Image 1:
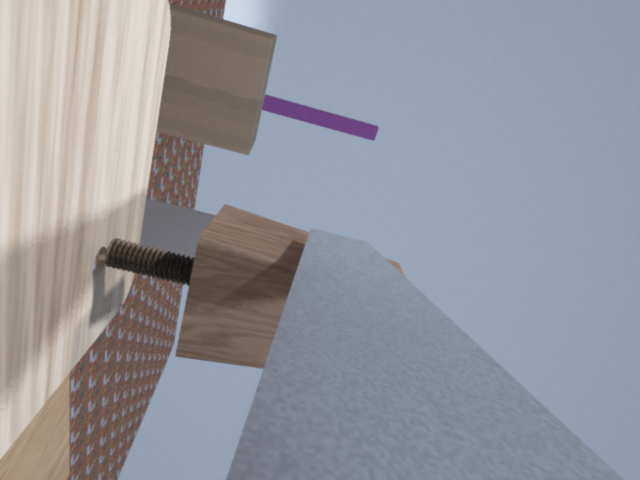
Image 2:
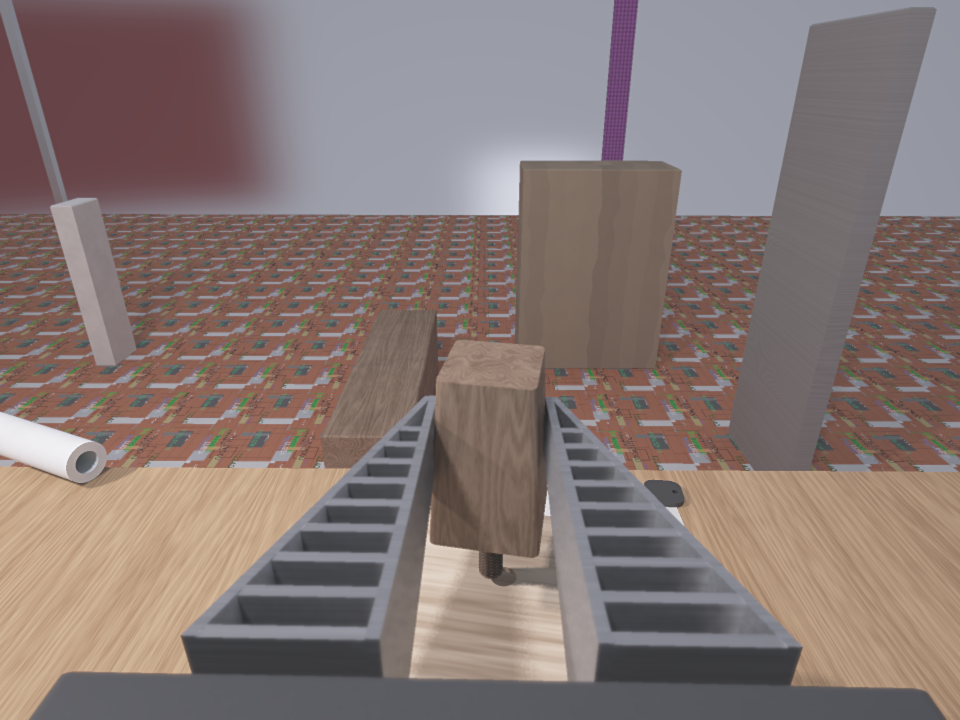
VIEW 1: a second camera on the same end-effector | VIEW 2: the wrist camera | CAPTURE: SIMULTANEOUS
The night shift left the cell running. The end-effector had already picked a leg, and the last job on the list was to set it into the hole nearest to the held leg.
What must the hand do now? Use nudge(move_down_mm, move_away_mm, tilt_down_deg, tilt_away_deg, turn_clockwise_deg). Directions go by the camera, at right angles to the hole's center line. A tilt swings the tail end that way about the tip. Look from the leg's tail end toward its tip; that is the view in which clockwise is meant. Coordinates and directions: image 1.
nudge(3.2, 2.8, -1, 2, 0)
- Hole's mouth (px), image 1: x=99, y=262
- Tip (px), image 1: x=111, y=252
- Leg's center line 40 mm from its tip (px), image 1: x=262, y=288
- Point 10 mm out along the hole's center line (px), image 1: x=138, y=270
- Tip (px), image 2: x=490, y=570
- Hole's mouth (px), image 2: x=503, y=576
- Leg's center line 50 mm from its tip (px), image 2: x=492, y=443
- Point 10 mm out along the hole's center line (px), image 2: x=504, y=552
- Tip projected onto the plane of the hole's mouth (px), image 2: x=490, y=577
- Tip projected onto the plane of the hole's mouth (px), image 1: x=99, y=249
